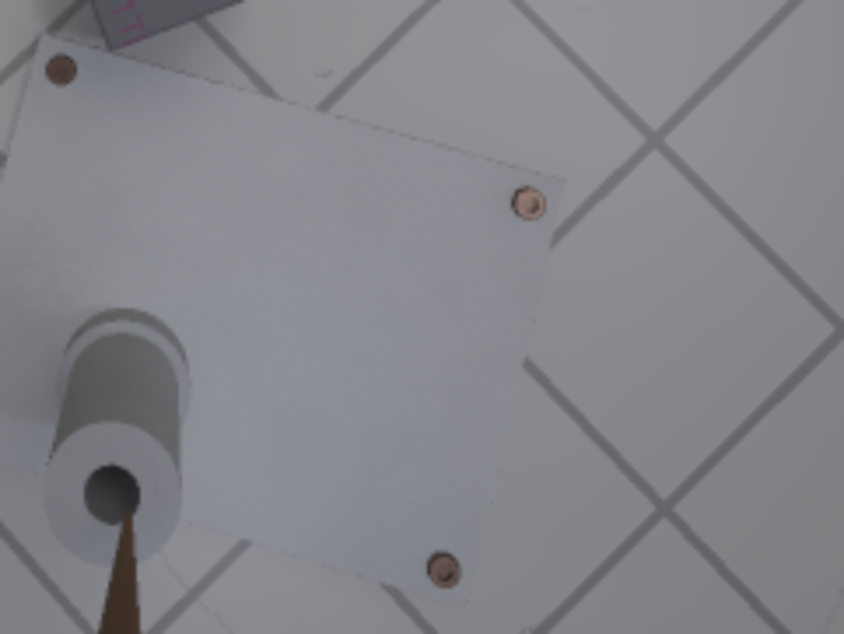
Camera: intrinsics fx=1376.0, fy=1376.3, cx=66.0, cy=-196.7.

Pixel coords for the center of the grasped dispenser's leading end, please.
x=128, y=517
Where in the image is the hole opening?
x=112, y=494
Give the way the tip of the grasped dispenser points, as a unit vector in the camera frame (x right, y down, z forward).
[0.07, 0.13, 0.99]
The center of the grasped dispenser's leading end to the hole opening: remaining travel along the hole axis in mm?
6.8 mm
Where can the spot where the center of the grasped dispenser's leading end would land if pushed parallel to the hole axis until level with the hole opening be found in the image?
x=129, y=498
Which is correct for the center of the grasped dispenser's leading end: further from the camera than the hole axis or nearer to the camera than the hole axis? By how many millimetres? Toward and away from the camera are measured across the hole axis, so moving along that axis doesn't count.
Further, 0.2 mm
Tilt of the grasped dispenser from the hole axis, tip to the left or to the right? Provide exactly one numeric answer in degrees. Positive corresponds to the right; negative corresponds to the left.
0
